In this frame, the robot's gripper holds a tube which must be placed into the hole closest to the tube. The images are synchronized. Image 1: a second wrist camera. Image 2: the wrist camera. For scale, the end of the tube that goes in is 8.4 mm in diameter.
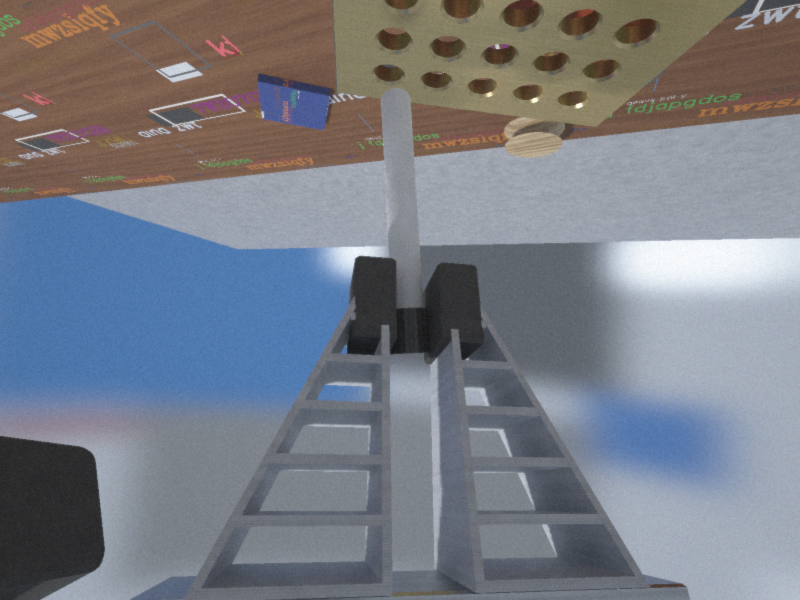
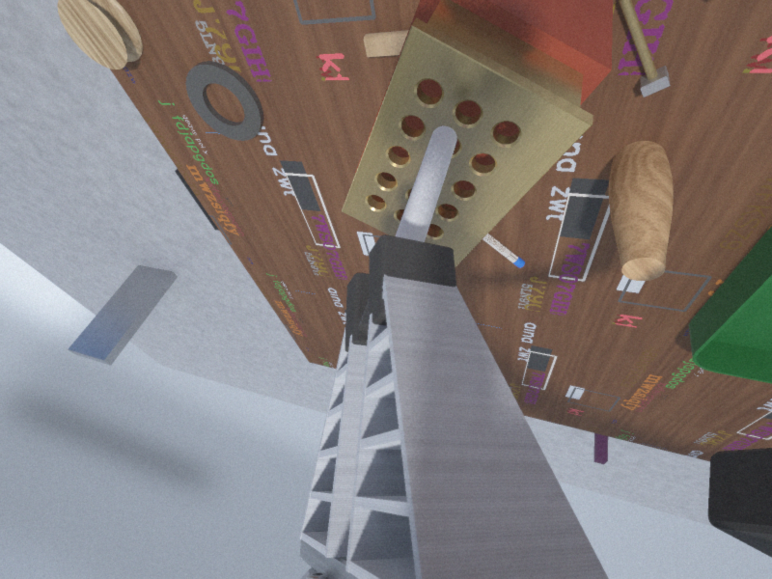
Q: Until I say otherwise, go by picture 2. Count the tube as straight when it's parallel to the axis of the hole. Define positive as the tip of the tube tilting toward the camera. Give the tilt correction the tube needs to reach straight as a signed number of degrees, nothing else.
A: -7.5
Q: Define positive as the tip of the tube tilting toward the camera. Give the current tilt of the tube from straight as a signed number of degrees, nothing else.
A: 7.5
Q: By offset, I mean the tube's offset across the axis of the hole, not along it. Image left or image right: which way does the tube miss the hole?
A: Image left
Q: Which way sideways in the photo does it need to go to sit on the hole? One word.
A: right
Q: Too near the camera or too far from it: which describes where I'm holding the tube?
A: Too far from it.
